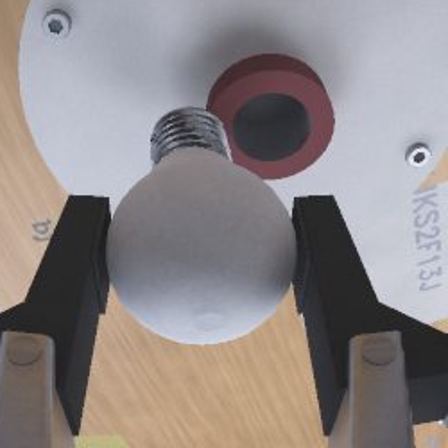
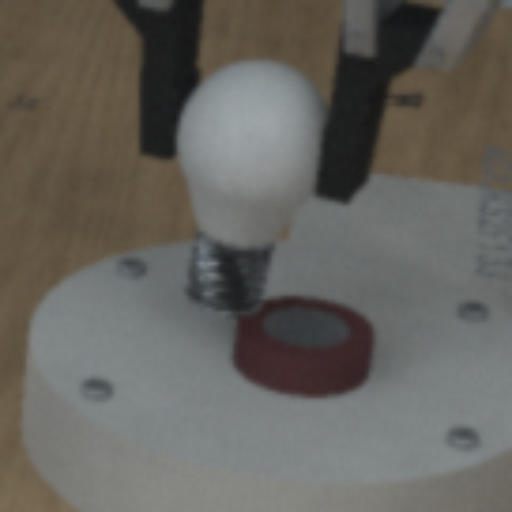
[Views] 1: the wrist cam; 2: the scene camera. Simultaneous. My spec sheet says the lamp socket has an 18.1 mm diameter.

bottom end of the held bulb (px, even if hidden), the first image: (188, 137)
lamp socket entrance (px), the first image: (271, 128)
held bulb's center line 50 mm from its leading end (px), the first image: (208, 310)
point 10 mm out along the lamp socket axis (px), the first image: (276, 153)
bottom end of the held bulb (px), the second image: (222, 299)
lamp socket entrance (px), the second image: (306, 327)
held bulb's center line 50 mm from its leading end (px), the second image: (268, 79)
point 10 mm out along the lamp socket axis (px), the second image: (312, 283)
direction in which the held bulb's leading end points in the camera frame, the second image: [-0.12, 0.80, 0.59]
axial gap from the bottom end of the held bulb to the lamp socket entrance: 1.9 mm
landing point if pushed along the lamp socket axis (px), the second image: (221, 308)
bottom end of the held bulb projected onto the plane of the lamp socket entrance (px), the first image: (188, 133)
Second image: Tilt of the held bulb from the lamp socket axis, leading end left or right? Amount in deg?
left, 4°
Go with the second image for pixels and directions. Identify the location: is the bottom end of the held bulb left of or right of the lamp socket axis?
left
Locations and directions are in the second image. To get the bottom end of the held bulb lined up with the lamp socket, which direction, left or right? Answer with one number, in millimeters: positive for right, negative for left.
+18.1
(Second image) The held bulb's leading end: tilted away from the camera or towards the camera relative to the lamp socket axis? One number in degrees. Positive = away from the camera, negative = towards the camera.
+1
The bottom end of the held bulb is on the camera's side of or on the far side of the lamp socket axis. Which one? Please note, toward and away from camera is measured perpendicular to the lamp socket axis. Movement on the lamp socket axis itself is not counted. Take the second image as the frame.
far side
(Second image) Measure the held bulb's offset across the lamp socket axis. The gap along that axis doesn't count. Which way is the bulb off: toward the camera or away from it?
Away from the camera, 4.5 mm.
